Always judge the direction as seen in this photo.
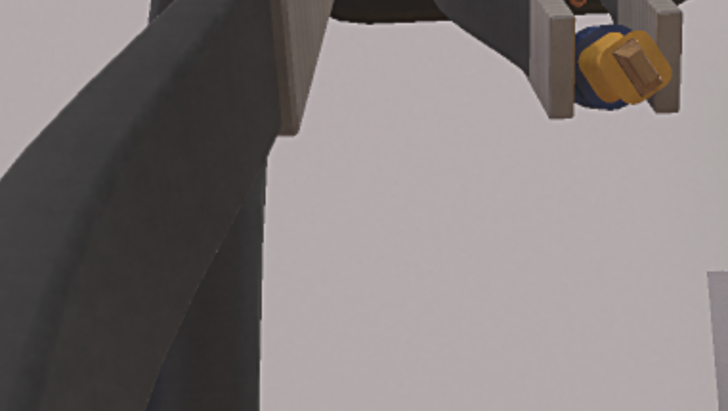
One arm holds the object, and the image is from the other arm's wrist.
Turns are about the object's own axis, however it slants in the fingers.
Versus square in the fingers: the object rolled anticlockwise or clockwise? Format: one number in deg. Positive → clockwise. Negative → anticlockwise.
-31
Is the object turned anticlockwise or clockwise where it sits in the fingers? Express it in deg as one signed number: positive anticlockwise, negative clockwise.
+31
